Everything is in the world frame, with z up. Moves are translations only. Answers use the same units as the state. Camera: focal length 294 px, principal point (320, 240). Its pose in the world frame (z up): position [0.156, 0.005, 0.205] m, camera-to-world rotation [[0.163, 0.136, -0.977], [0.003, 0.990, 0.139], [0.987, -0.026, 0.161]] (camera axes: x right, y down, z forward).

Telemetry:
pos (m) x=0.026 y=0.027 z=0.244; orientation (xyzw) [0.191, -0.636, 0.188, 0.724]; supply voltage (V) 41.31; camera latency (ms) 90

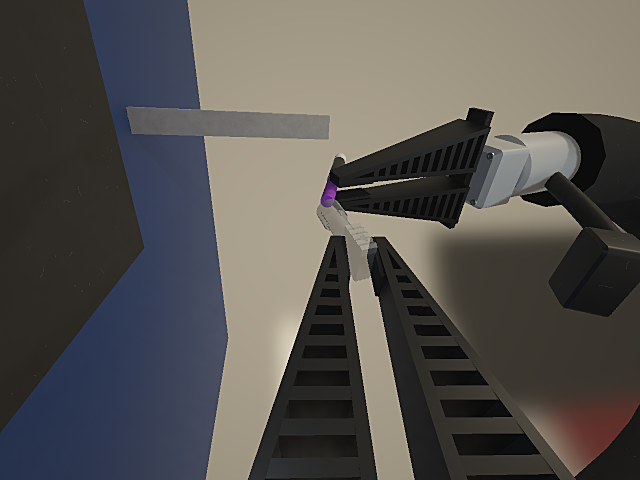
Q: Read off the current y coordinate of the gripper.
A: 0.027

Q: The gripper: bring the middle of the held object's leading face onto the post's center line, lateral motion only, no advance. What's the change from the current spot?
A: x=0.000 y=0.000 z=-0.002
